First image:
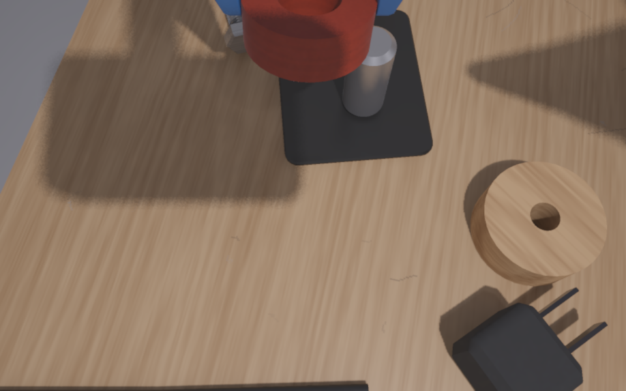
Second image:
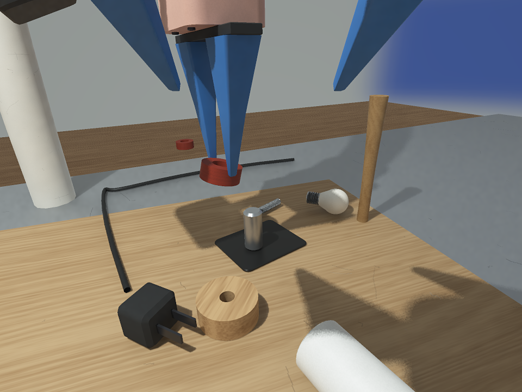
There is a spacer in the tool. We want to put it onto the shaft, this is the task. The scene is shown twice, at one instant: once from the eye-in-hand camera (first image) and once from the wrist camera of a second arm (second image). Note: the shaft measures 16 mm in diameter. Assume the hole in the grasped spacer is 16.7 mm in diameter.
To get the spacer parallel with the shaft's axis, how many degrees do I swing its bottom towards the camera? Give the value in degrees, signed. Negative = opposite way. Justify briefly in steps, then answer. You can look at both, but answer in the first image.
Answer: If it were straight, the spacer would be seen about 38° from end-on
It's seen about 52° from end-on
Its rear end leans 52 - 38 = 14° away from the camera, so its bottom points towards the camera
So: -14
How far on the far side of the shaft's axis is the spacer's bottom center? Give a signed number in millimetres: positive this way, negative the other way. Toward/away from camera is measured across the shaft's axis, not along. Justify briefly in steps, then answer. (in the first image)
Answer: The first image: bottom at (307, 39), shaft at (373, 41)
The second image: bottom at (219, 179), shaft at (252, 210)
Let g be the gap along the axis, d the offset away from the first image's camera, and s the offset to the right in the first image
s ≈ -19.5 mm
In the first image it looks -2.1 mm out along the axis: 0.62 g + 0.78 d + 0.07 s = -2.1
In the second image it looks 26.9 mm out along the axis: 0.89 g + 0.18 d - 0.42 s = 26.9
Solving: g = 25.3 mm, d = -21.0 mm
So: -21.0
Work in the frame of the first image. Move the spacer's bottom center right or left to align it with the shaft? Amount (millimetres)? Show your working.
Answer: Bottom at (307, 39), shaft at (373, 41)
Gap along the axis ≈ 25.1 mm
Pushed straight on, it lands at (307, 90)
Its miss has a component of 60.9 px left
Scale that way ≈ 3.13 px/mm
Offset = 60.9 / 3.13 = 19.5 mm
So: right, 19.5 mm
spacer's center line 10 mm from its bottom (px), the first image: (308, 6)
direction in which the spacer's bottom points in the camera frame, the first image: [-0.05, 0.57, 0.82]
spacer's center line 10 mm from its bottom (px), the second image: (221, 167)
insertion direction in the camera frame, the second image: [0.03, 0.91, 0.42]
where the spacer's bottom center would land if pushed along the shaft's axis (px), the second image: (221, 206)
